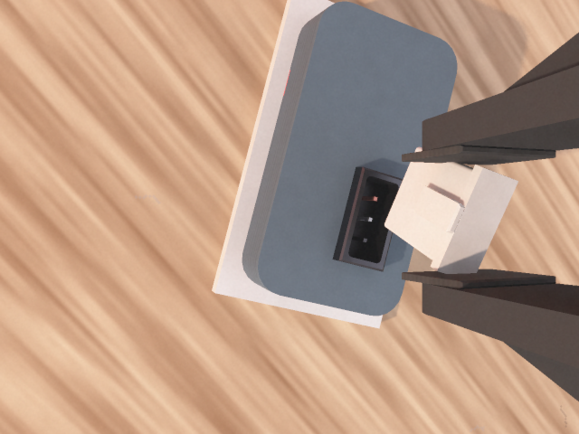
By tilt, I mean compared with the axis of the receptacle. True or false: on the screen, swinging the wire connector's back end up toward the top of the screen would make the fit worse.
False
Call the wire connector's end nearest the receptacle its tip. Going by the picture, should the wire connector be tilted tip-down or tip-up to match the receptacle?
tip-down
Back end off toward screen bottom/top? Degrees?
Toward screen bottom, 15.3°
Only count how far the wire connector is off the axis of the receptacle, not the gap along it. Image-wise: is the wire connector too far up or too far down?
Too far up
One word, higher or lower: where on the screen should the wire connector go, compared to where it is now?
lower
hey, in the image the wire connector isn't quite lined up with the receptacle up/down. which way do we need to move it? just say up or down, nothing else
down
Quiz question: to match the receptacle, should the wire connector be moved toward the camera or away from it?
Toward it
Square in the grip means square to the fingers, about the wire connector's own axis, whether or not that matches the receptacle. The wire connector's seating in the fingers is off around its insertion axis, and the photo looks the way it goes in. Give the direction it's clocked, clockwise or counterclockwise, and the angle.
clockwise, 15.7°
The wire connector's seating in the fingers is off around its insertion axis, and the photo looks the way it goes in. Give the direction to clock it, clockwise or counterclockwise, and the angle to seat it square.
counterclockwise, 15.7°
